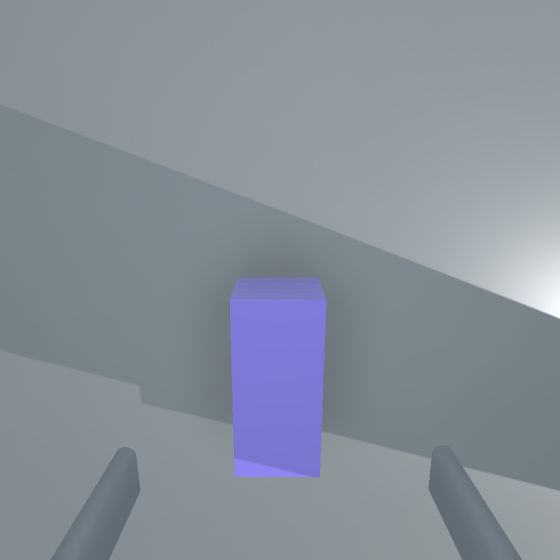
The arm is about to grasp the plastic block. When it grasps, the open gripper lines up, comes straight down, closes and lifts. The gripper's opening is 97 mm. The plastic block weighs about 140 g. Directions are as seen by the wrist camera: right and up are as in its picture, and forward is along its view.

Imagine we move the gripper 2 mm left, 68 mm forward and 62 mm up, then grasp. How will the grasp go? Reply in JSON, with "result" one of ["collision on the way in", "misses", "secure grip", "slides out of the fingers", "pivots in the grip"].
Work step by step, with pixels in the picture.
Open fingertips: (183, 283) and (372, 281)
Their height above the table: 8 mm
Way in: clear.
The fingers overlap it by 32 mm from their tips.
Width at the pads: 41 mm
Once gripped, the pads press on it head-on.
Weight: about 140 g
Center of mass: (277, 373), 43 mm horizontally from the middle of where it's gripped
The pads can hold that.
Answer: {"result": "secure grip"}

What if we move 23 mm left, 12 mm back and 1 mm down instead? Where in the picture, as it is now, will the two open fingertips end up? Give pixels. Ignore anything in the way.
(50, 492) and (369, 490)

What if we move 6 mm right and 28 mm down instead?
(158, 551) and (447, 549)

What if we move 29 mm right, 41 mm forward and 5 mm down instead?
(239, 435) and (458, 433)

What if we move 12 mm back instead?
(125, 489) and (444, 487)

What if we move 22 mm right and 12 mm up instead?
(205, 433) and (494, 432)

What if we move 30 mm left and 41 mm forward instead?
(106, 423) and (325, 422)

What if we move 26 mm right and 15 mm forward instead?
(223, 449) and (481, 447)

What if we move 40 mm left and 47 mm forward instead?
(89, 418) and (300, 417)
